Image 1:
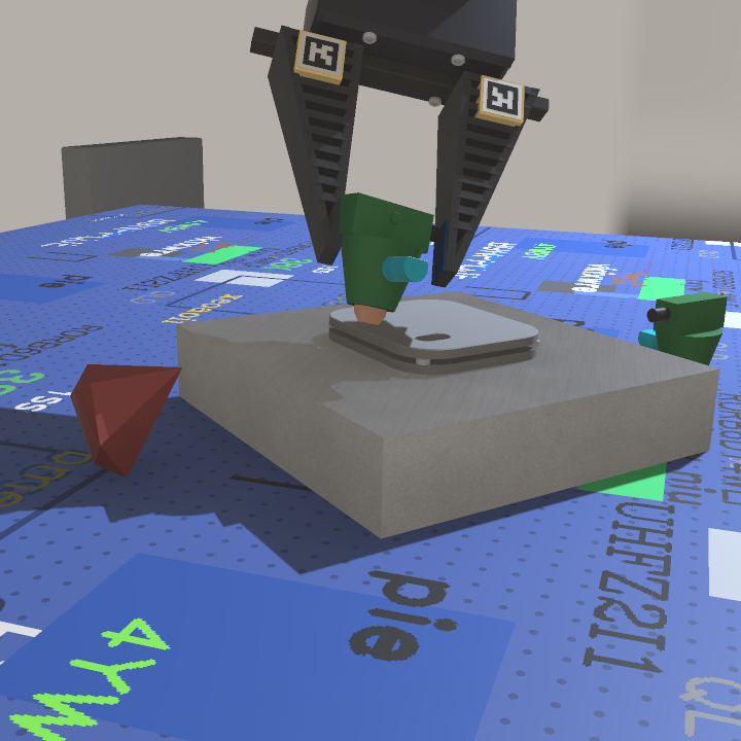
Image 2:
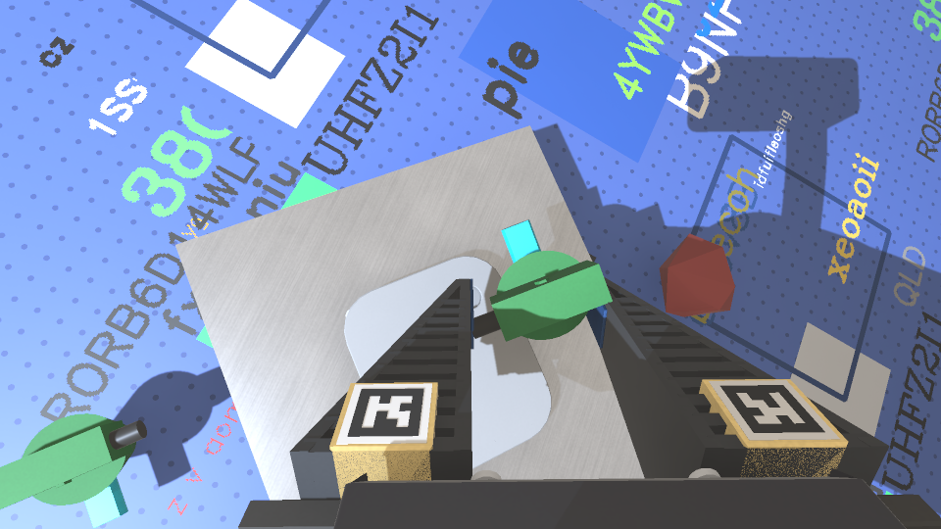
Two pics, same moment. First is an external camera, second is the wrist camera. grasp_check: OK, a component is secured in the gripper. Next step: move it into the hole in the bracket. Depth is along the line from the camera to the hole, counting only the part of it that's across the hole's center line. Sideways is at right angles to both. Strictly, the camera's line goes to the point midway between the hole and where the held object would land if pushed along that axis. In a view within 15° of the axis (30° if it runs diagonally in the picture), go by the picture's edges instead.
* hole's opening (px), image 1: (432, 337)
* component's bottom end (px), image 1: (368, 323)
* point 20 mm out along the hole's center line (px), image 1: (434, 281)
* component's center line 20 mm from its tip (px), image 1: (377, 266)
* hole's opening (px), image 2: (464, 299)
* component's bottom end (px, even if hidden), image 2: (532, 284)
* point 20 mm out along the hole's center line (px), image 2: (475, 293)
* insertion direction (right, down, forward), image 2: [-0.19, 0.18, 0.96]
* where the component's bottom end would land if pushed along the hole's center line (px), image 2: (526, 286)
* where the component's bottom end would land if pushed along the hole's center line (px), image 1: (367, 342)
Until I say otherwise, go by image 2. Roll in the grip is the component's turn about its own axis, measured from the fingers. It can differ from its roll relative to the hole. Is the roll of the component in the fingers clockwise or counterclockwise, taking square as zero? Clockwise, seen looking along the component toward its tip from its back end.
counterclockwise
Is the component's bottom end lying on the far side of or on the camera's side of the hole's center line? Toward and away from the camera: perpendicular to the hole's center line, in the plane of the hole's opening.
far side
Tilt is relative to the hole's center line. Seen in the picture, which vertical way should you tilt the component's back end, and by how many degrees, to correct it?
Up, 9°
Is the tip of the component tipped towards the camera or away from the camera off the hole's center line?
away
